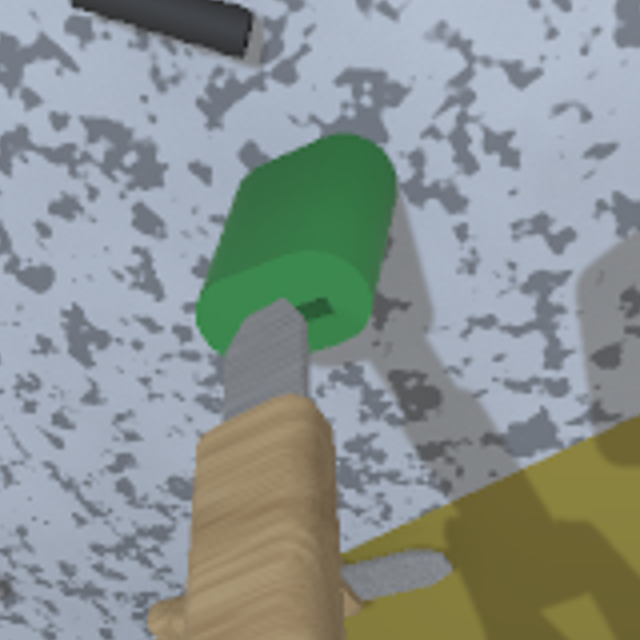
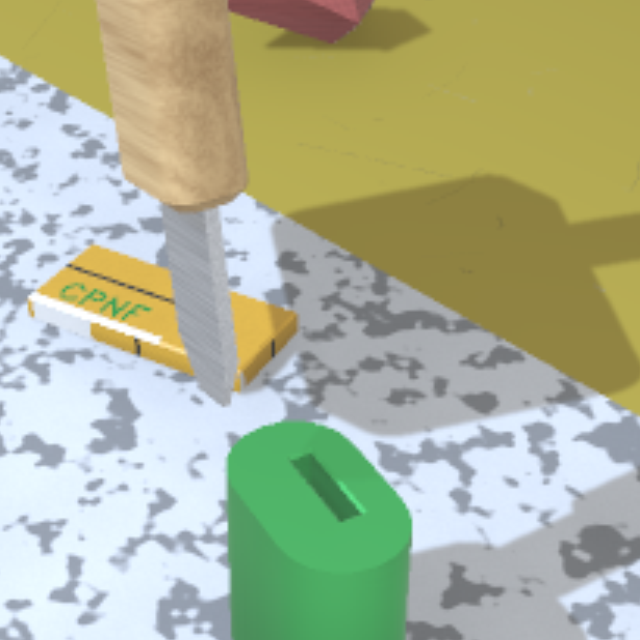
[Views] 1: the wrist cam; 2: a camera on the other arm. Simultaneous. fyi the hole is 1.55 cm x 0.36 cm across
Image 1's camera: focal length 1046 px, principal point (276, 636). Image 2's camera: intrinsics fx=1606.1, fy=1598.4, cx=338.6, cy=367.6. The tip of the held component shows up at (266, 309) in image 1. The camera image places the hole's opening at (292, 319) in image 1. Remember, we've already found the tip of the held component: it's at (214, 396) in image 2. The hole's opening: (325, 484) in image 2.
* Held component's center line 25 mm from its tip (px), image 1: (265, 406)
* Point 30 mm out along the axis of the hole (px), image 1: (260, 434)
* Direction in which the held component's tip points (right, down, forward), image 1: [0.00, -0.77, 0.63]
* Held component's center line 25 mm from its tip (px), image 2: (193, 236)
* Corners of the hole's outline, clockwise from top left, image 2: (290, 458), (311, 450), (362, 511), (340, 519)
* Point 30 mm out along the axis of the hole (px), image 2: (328, 325)
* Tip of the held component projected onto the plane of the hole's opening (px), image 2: (218, 487)
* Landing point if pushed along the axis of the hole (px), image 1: (286, 243)
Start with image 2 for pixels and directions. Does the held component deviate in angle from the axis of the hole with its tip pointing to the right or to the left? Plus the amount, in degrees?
5° right
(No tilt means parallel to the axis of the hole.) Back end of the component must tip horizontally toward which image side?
Right
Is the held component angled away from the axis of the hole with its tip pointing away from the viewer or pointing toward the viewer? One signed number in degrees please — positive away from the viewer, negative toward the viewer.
-11
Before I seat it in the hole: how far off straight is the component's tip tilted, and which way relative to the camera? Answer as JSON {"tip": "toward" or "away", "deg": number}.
{"tip": "toward", "deg": 11}
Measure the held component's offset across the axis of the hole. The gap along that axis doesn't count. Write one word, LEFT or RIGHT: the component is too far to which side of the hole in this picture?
LEFT
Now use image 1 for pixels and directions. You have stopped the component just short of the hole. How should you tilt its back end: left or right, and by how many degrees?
Left, 9°
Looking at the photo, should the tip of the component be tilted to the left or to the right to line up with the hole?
To the right.
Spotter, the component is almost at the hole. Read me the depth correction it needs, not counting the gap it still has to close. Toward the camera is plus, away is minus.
-15.4 mm
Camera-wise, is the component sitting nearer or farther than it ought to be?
nearer
